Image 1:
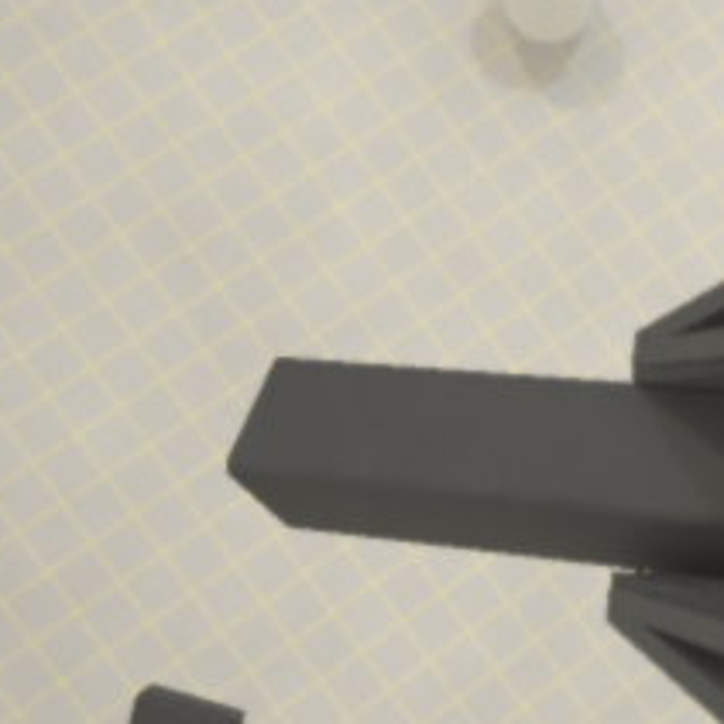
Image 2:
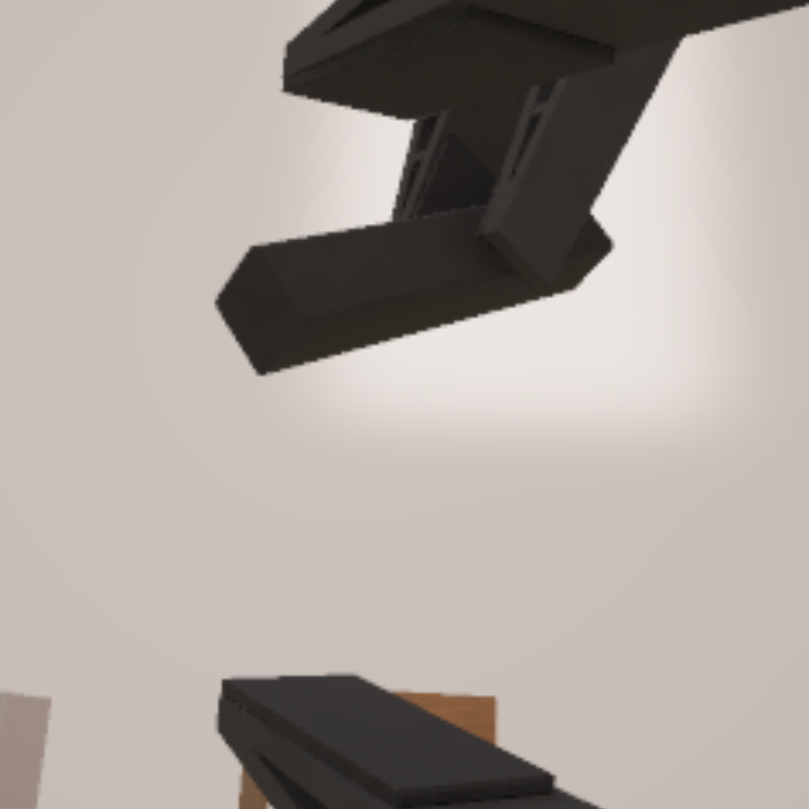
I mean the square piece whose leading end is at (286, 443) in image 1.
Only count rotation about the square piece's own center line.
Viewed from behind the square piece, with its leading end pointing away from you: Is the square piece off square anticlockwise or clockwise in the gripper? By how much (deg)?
clockwise, 26.7°

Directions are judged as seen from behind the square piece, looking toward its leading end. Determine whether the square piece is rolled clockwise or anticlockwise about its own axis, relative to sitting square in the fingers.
clockwise

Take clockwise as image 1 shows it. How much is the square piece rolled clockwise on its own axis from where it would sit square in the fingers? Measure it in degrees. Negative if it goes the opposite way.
26.7

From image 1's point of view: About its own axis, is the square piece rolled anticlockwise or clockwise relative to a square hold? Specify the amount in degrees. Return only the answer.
clockwise, 26.7°

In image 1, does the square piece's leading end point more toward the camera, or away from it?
away
